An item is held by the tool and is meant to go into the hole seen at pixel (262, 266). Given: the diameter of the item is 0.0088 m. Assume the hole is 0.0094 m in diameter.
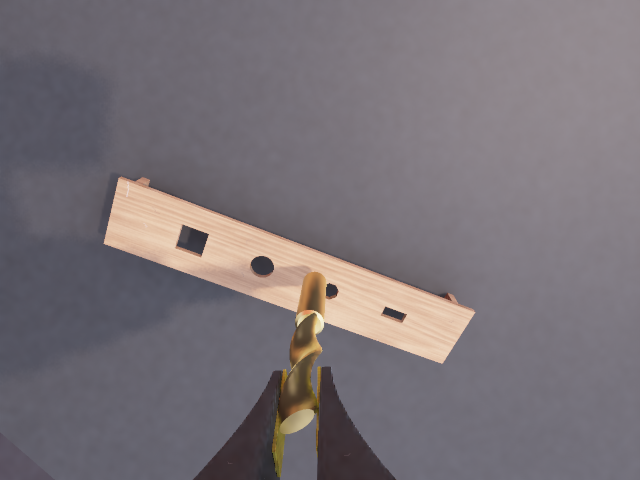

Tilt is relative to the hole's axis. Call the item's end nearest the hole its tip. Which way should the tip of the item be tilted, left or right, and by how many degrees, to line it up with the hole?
Left, 2.7 degrees

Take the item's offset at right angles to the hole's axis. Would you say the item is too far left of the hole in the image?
No

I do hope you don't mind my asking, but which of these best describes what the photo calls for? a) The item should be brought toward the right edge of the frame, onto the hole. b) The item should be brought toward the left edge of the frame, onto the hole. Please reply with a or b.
b

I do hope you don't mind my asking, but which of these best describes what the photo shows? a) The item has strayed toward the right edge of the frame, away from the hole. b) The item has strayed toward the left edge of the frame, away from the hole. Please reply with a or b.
a

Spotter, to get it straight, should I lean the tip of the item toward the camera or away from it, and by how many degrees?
Toward the camera, 4.8°
